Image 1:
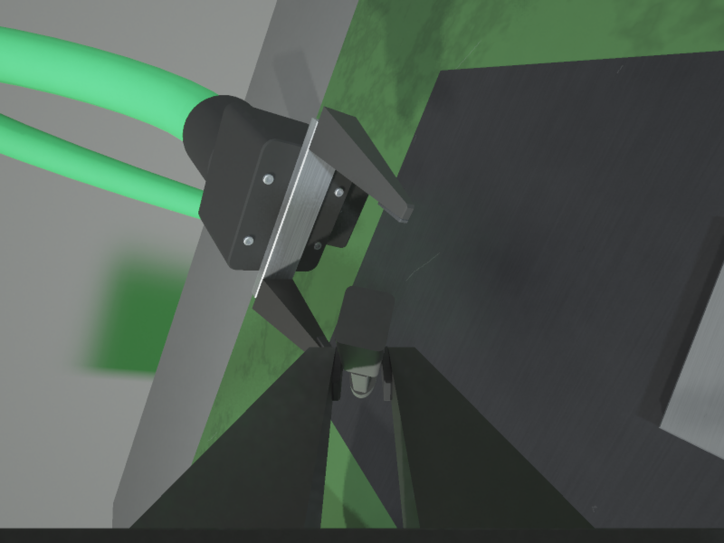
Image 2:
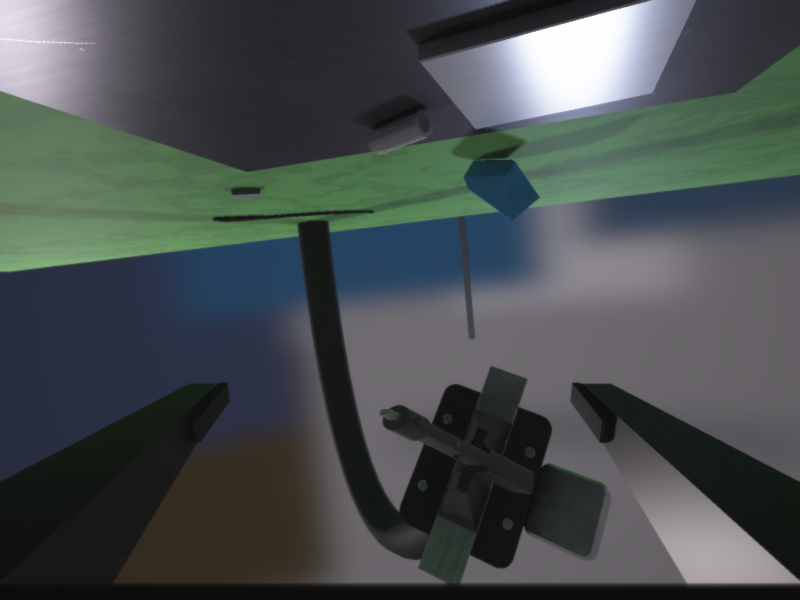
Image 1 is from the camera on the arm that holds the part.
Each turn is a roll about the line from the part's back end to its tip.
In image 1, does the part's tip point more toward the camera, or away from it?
Away
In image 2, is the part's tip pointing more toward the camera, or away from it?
Toward
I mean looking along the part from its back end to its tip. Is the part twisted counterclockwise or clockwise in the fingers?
Clockwise
